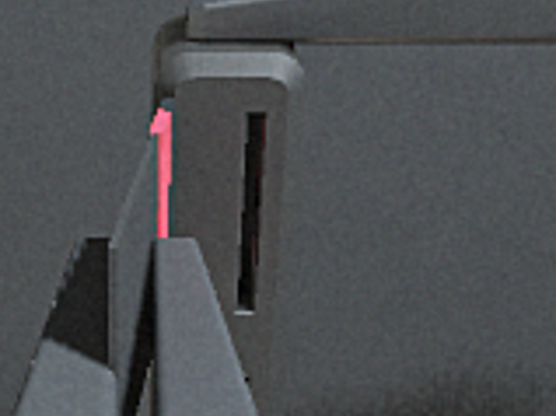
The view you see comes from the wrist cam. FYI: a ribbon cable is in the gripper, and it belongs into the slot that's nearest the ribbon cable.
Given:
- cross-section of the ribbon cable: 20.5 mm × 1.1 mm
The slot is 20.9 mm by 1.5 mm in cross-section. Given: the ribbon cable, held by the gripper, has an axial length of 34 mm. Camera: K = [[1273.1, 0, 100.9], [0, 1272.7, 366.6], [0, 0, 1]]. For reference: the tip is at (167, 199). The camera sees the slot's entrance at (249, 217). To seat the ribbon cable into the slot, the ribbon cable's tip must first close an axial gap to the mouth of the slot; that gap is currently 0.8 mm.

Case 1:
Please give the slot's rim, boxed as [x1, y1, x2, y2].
[237, 114, 263, 312]

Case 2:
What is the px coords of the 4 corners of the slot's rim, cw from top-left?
(247, 114), (263, 114), (252, 312), (237, 312)

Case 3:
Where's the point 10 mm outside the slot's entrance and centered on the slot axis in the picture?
(258, 260)

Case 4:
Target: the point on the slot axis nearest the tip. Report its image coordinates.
(250, 220)

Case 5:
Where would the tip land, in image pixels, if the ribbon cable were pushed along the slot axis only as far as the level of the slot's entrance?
(167, 196)

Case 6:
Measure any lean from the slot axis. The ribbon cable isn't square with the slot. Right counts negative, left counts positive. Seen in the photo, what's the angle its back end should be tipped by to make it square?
-8°

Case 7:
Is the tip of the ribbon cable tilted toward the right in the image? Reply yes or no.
yes

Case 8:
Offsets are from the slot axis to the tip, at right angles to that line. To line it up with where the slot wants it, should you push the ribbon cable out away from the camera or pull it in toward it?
Push out

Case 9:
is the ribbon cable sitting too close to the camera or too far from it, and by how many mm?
too close to the camera, 3.3 mm

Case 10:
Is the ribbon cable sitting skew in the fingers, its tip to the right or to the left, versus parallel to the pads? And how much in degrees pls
Right, 8°

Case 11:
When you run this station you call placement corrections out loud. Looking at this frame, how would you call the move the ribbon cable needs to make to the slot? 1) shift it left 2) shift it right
2
